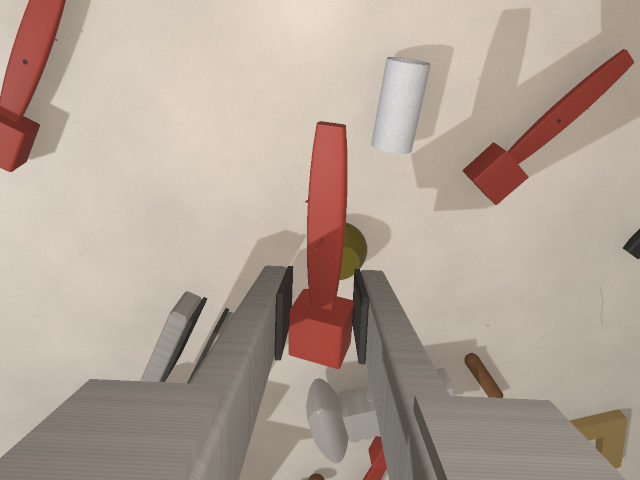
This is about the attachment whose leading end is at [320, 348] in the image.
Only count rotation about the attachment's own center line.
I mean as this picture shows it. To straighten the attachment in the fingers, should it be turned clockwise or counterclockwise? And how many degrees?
Counterclockwise, 18°

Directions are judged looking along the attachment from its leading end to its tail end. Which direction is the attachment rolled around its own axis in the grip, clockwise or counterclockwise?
Counterclockwise

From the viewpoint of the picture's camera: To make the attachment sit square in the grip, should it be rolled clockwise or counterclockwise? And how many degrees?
Counterclockwise, 18°

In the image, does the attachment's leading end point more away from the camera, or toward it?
Away
